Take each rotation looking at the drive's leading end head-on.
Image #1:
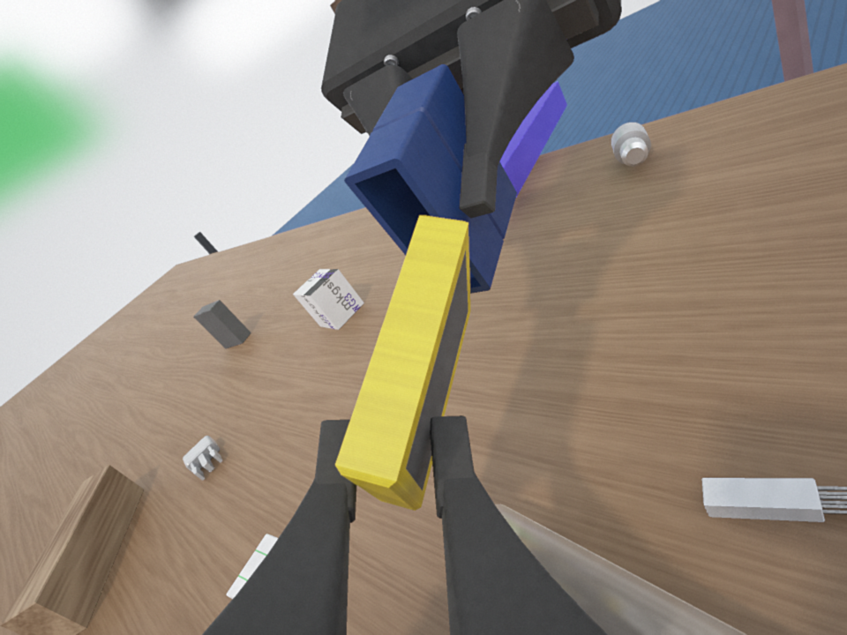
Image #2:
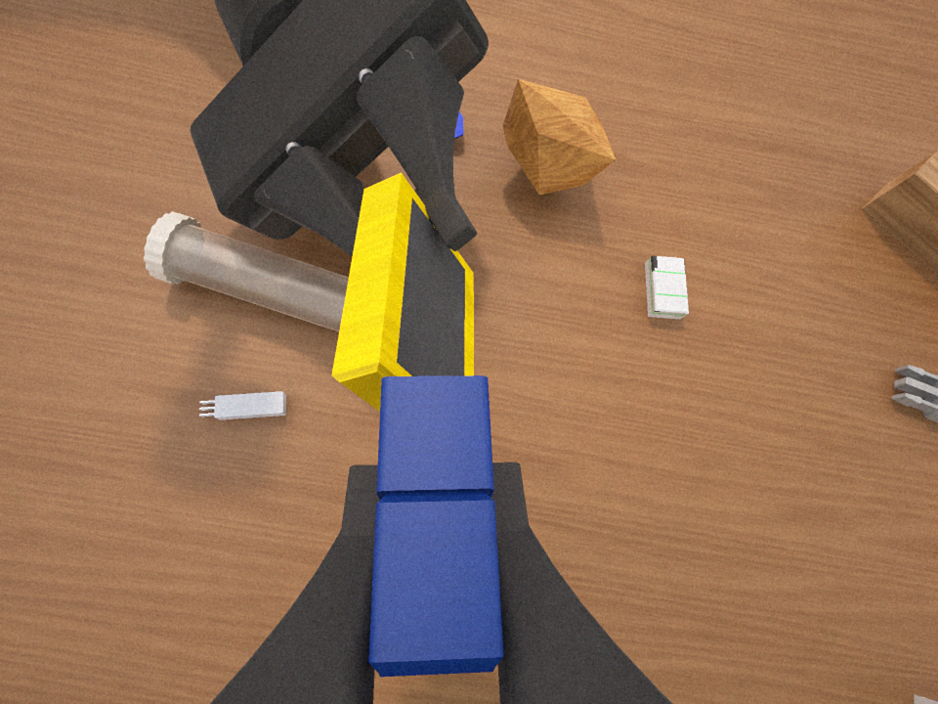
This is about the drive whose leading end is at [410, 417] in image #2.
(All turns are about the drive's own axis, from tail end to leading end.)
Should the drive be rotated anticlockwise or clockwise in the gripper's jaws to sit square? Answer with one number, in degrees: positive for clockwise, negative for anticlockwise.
-9
